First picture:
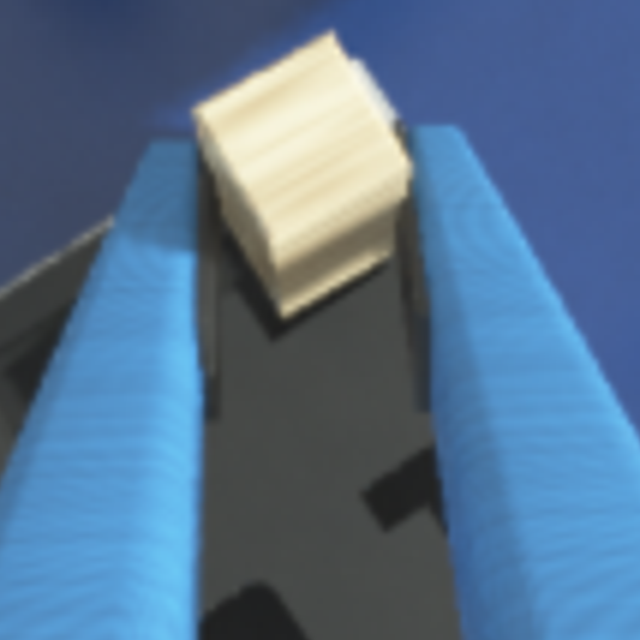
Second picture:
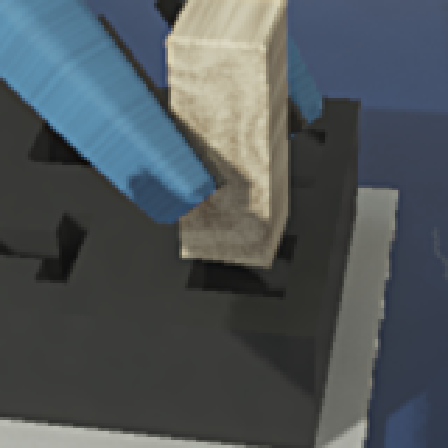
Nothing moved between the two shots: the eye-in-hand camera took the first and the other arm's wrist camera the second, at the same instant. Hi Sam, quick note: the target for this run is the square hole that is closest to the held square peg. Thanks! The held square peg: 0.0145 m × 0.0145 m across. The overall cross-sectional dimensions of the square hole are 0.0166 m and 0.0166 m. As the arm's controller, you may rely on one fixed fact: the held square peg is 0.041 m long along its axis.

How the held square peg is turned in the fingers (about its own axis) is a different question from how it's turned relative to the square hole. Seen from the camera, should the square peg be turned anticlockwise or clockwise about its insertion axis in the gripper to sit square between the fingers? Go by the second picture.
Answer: Clockwise
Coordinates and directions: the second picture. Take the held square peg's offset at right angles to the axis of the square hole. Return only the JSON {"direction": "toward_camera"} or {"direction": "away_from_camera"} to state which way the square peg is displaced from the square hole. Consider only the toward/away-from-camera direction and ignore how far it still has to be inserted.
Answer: {"direction": "toward_camera"}
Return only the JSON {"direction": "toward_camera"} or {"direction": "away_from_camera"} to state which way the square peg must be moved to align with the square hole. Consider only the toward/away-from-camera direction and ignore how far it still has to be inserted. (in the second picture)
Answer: {"direction": "away_from_camera"}
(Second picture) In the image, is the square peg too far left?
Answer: Yes
